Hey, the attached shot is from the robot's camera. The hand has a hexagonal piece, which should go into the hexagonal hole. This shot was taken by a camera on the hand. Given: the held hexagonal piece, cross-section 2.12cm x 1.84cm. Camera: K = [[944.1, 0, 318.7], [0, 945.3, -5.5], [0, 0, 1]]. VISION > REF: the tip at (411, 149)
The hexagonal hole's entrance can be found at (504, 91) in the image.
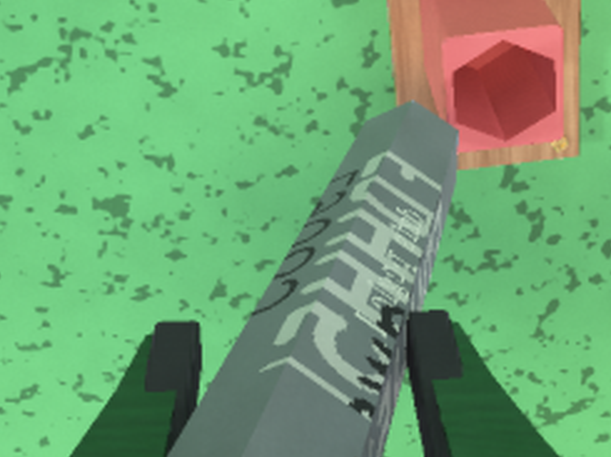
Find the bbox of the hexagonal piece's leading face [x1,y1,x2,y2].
[370, 105, 454, 191]

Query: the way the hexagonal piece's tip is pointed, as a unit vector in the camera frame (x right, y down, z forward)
[0.24, -0.21, 0.95]

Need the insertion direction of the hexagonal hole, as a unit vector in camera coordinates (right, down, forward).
[-0.04, -0.41, 0.91]

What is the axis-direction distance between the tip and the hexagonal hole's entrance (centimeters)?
1.23 cm

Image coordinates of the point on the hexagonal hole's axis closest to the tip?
(518, 123)

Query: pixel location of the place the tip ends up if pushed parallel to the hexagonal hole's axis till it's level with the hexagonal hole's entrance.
(403, 116)

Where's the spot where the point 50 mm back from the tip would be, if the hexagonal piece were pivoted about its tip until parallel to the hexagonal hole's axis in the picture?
(455, 336)

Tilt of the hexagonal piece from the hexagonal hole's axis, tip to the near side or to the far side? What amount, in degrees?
Far side, 17.0 degrees

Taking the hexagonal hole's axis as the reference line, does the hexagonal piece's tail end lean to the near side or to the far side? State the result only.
Near side

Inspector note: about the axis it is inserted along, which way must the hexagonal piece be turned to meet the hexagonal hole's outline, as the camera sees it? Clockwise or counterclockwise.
counterclockwise

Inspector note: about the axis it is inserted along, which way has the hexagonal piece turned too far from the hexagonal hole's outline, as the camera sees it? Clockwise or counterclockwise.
clockwise

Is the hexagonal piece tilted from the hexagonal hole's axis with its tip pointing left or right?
Right
